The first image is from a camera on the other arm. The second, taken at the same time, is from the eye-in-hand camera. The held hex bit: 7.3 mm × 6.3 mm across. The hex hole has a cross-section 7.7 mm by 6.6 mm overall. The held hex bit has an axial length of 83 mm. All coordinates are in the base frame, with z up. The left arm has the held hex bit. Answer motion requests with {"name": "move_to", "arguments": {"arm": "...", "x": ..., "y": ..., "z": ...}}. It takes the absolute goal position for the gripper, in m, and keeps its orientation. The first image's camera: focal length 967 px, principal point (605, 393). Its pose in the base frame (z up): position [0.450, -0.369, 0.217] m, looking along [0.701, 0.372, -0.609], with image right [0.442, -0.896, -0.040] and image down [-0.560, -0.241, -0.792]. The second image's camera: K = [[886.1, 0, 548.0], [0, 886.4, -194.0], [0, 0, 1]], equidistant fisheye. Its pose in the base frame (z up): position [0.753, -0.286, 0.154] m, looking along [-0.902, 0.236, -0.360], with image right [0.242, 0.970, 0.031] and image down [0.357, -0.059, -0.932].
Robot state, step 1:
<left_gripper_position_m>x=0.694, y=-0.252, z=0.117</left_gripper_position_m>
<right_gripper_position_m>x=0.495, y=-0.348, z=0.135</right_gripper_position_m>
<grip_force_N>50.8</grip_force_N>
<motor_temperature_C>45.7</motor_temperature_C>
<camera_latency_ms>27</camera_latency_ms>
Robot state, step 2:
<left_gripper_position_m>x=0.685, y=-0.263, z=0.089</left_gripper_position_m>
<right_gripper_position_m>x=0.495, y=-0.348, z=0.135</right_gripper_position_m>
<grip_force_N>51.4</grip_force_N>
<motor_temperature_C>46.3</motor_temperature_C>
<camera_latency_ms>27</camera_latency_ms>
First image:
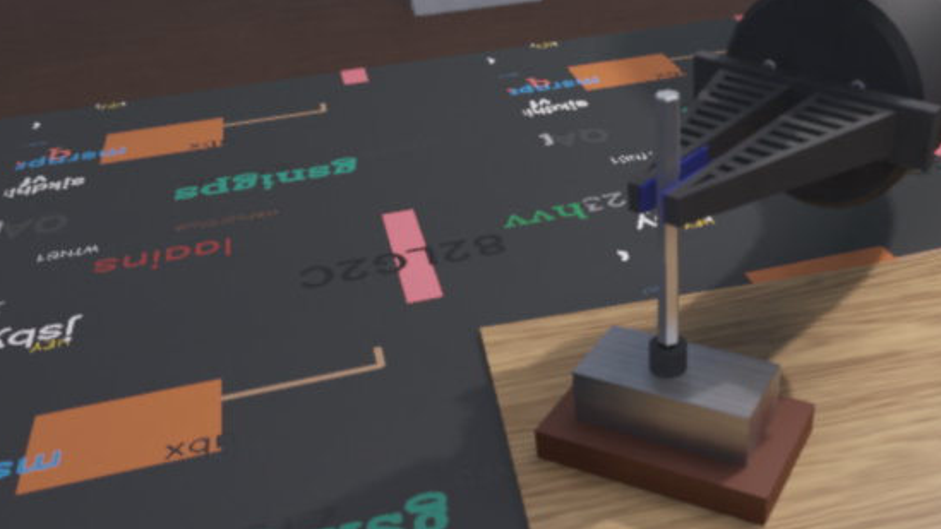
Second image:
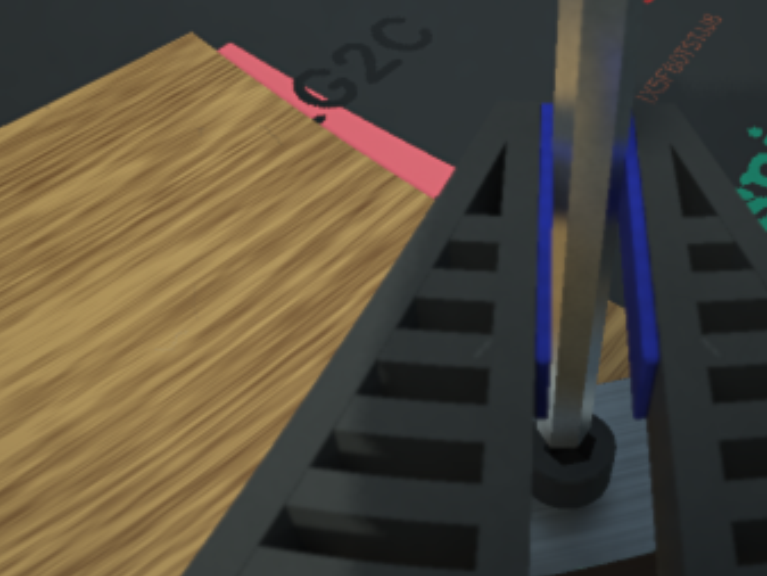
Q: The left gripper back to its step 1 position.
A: {"name": "move_to", "arguments": {"arm": "left", "x": 0.694, "y": -0.252, "z": 0.117}}

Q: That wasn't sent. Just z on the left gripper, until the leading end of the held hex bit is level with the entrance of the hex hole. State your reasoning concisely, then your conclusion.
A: Now at x=0.685, y=-0.263, z=0.089
Move by x=0.000, y=0.000, z=-0.002
x: 0.685 + 0.000 = 0.685
y: -0.263 + 0.000 = -0.263
z: 0.089 - 0.002 = 0.087
So: {"name": "move_to", "arguments": {"arm": "left", "x": 0.685, "y": -0.263, "z": 0.087}}
